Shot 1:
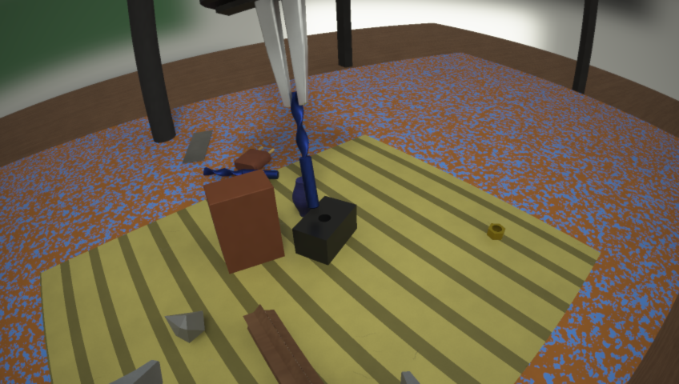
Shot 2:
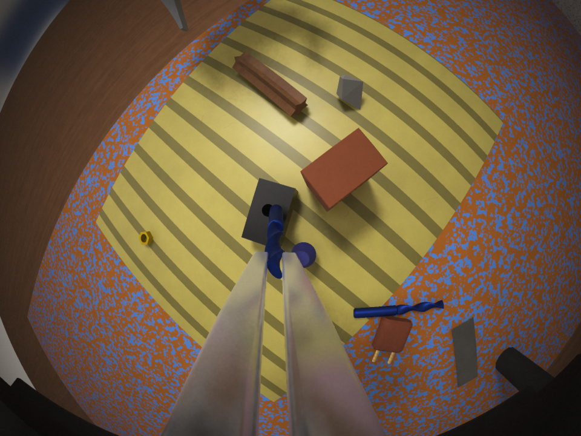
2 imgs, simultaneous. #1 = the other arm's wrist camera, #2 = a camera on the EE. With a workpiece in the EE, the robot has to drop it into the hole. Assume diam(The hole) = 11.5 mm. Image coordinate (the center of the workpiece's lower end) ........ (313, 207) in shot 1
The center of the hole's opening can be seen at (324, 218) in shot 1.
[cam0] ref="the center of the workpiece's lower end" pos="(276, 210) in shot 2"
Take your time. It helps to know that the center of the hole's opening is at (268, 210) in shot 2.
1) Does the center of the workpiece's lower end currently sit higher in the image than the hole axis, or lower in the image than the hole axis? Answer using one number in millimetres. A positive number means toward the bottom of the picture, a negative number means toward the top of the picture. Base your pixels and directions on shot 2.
0.4

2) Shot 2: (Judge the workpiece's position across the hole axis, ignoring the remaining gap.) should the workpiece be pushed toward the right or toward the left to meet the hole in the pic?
toward the left

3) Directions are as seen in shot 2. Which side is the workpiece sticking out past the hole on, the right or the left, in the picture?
right

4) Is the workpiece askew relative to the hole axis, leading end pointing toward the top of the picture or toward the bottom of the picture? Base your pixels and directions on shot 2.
up

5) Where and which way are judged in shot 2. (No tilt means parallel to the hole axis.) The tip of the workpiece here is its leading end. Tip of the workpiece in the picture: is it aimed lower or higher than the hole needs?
higher

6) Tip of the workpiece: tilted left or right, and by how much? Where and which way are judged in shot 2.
Left by 9.9°

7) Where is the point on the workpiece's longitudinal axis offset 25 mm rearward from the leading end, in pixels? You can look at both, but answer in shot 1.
(308, 180)

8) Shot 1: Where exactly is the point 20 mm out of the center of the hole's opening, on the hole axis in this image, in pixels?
(323, 199)

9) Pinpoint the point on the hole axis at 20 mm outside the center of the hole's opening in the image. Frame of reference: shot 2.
(262, 209)

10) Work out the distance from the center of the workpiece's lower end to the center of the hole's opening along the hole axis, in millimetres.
10.6 mm

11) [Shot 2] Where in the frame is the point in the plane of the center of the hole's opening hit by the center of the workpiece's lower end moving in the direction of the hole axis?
(278, 210)

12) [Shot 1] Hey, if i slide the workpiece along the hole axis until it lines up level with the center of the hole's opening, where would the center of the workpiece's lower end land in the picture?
(314, 216)
